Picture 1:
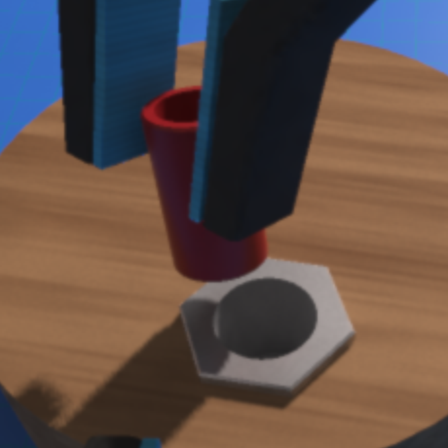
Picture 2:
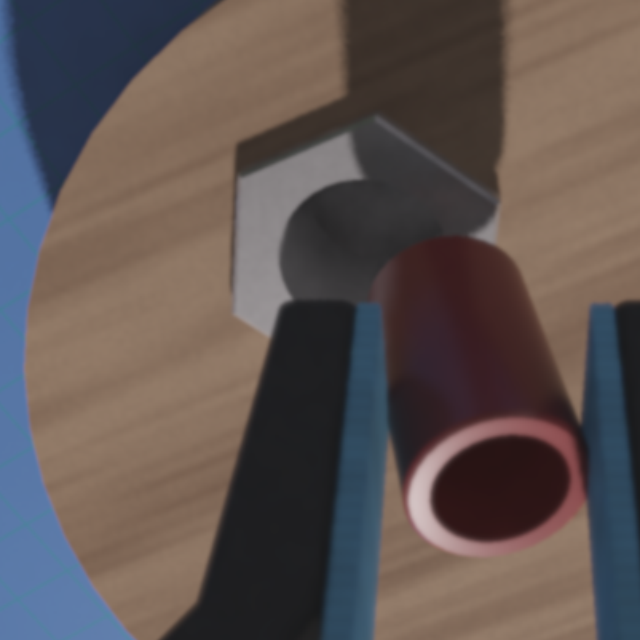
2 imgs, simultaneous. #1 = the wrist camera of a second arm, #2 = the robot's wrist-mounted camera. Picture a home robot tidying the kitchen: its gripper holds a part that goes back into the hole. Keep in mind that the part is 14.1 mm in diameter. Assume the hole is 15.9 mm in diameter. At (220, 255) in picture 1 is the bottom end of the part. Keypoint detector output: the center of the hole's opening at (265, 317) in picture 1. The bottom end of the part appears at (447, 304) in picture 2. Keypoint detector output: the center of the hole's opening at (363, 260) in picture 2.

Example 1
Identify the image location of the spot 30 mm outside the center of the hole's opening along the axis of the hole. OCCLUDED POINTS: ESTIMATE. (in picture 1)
(242, 169)

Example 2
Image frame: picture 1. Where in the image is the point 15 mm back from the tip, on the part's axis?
(203, 162)

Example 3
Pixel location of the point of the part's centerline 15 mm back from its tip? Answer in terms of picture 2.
(479, 415)

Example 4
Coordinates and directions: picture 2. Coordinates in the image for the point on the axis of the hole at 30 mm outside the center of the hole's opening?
(325, 421)

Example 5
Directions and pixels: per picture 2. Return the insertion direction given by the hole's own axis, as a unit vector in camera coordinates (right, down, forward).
[0.00, -0.36, 0.93]

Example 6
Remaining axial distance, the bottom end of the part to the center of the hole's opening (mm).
8 mm

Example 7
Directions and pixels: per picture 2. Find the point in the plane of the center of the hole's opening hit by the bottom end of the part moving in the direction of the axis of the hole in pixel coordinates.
(449, 267)

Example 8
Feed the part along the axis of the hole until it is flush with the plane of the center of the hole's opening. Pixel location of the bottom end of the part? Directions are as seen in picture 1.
(228, 291)

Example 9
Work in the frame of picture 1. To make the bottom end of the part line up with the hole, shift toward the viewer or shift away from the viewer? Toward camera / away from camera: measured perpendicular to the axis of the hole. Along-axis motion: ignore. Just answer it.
Toward

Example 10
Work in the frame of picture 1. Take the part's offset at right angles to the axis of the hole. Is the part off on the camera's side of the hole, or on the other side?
the other side

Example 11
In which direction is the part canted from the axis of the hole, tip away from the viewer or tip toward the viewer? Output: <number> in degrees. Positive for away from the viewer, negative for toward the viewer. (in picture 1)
-16

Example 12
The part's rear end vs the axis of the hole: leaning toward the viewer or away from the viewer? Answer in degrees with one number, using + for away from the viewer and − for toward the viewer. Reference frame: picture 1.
16

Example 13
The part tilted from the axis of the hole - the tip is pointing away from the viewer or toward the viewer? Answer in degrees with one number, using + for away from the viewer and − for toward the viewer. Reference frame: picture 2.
-9

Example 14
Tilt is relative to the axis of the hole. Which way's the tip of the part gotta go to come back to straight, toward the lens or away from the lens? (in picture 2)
Away
